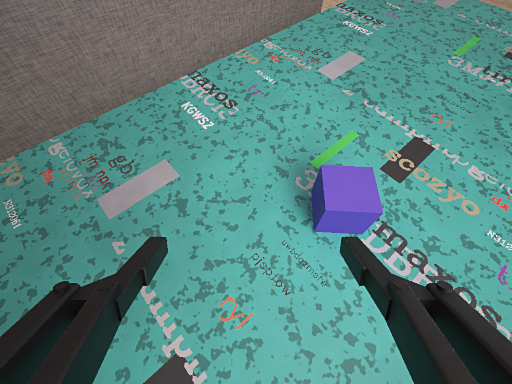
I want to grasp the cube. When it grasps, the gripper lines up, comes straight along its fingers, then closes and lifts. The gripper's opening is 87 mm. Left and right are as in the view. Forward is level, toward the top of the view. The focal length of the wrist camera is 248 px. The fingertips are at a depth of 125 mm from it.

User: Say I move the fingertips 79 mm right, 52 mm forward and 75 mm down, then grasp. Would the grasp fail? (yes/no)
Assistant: no
